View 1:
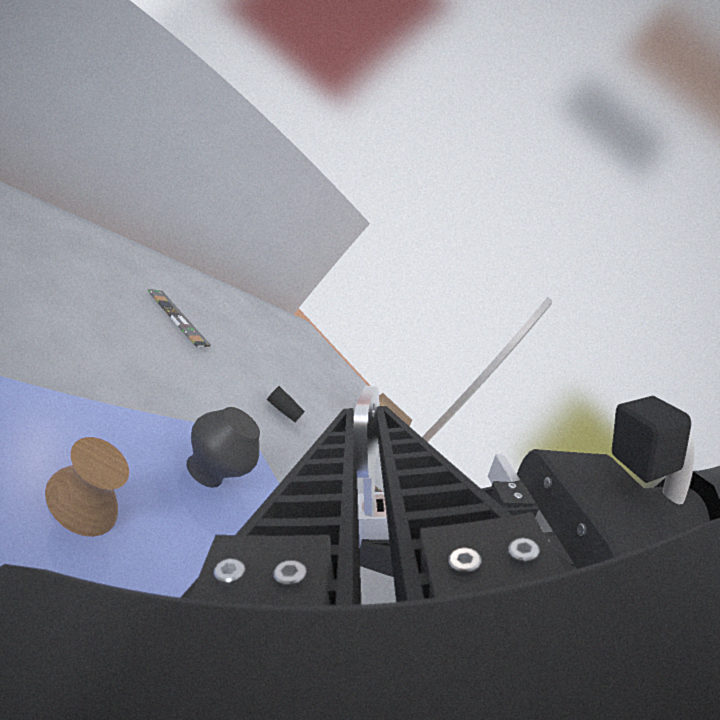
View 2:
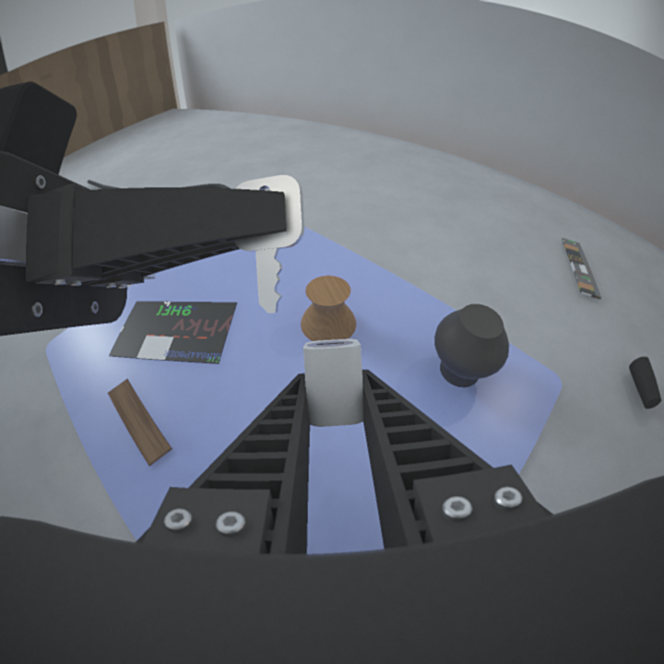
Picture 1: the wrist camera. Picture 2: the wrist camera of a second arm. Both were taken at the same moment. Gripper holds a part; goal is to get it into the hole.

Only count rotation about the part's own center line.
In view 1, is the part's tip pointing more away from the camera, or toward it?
Away
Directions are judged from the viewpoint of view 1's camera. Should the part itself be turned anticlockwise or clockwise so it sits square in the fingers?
Anticlockwise
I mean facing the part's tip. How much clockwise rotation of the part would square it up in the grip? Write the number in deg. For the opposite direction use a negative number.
11.5
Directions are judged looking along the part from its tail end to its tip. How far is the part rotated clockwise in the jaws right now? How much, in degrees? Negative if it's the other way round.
11.5
